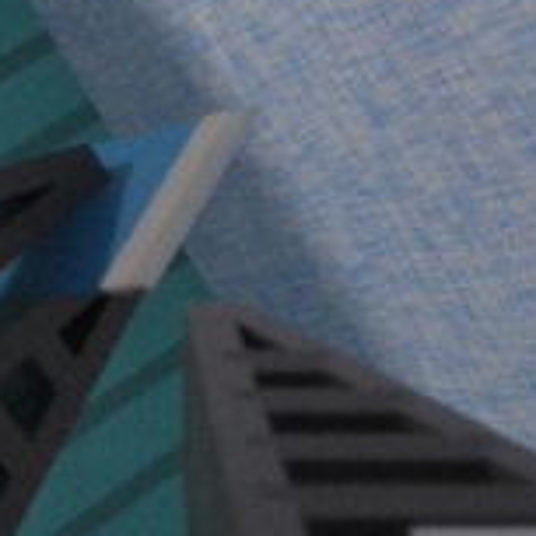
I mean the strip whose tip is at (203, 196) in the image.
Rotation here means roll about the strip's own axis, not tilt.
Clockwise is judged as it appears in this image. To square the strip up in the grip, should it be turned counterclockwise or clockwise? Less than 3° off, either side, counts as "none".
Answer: clockwise
